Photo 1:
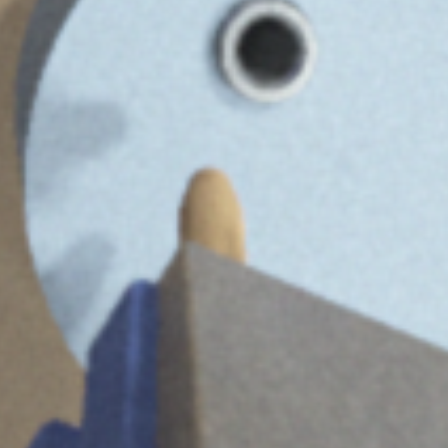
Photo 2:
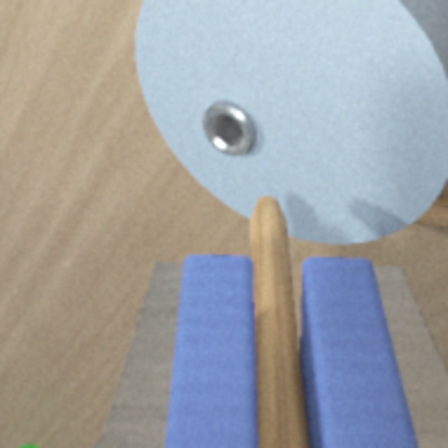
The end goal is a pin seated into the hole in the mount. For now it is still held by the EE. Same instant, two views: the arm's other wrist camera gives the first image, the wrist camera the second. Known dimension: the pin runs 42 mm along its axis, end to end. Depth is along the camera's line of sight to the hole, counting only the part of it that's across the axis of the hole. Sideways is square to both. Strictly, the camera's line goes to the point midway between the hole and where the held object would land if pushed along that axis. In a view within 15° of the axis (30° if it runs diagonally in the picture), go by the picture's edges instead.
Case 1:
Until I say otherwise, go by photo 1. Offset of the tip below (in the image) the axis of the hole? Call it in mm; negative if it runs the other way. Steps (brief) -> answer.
Tip at (209,184), hole at (270,51)
Gap along the axis ≈ 7.4 mm
Pushed straight in, it lands at (189,152)
Its miss has a component of 97.0 px toward the bottom of the picture
Scale that way ≈ 12.25 px/mm
Offset = 97.0 / 12.25 = 7.9 mm
=> 7.9
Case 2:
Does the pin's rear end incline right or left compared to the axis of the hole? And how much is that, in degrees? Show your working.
Tip at (209,184)
10 mm back along its center line: (213,296)
If it were straight, that would be at (243,239)
The difference has a component of 26.6 px left
At about 14.43 px/mm, that's 26.6 / 14.43 = 1.8 mm
Its rear end leans asin(1.8 / 10) = 10° that way, so its tip points right
=> 10° left
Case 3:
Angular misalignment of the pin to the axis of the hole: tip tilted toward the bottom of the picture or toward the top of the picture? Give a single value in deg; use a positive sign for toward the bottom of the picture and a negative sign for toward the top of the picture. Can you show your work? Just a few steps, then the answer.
Tip at (209,184)
10 mm back along its center line: (213,296)
If it were straight, that would be at (243,239)
The difference has a component of 62.0 px toward the bottom of the picture
At about 15.67 px/mm, that's 62.0 / 15.67 = 4.0 mm
Its rear end leans asin(4.0 / 10) = 24° that way, so its tip points toward the top of the picture
=> -24
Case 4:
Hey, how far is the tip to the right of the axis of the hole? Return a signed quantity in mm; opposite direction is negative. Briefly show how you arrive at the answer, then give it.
Tip at (209,184), hole at (270,51)
Gap along the axis ≈ 7.4 mm
Pushed straight in, it lands at (189,152)
Its miss has a component of 82.0 px left
Scale that way ≈ 11.46 px/mm
Offset = 82.0 / 11.46 = 7.2 mm
=> -7.2
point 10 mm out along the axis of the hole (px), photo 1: (307,83)
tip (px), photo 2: (267,205)
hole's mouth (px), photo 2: (226,132)
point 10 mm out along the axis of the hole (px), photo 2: (194,173)
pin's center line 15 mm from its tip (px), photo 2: (273,308)
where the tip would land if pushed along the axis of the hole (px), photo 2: (286,171)
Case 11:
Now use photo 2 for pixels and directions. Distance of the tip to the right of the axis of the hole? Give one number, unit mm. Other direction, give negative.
10.5
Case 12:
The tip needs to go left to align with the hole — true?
yes
